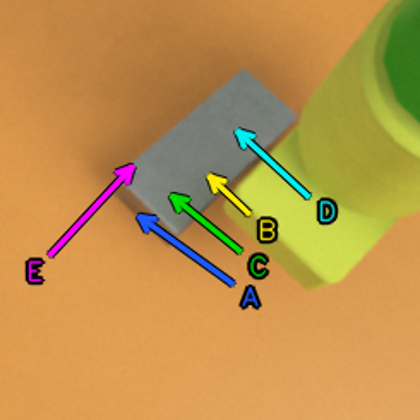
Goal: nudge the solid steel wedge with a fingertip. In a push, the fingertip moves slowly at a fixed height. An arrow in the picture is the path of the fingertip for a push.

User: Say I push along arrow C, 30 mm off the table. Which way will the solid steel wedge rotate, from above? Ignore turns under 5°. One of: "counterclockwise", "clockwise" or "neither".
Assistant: clockwise
